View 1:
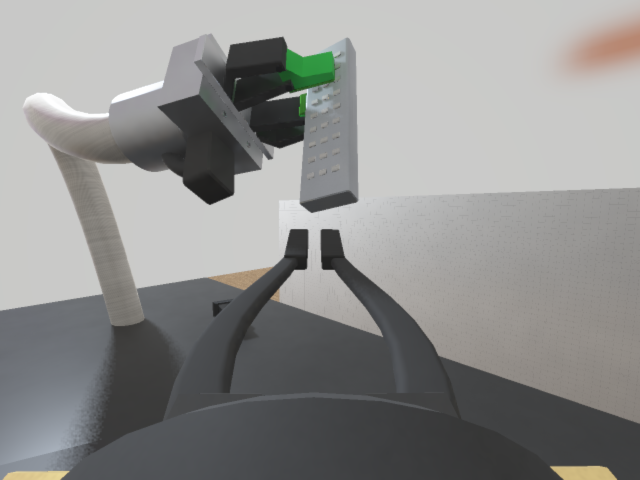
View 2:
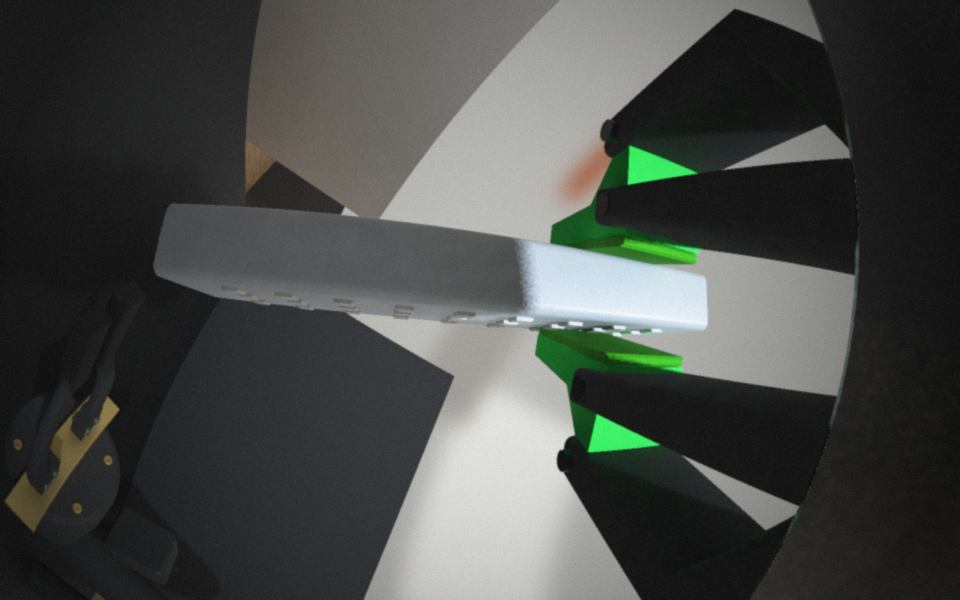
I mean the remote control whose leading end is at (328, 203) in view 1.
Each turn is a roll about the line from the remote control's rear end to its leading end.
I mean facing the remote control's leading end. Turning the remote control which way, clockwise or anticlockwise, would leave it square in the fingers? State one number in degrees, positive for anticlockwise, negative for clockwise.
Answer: -12
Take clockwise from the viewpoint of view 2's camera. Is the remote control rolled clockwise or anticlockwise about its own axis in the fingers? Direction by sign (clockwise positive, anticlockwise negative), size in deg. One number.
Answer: 12
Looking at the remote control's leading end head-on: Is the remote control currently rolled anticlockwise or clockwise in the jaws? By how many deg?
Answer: anticlockwise, 12 degrees
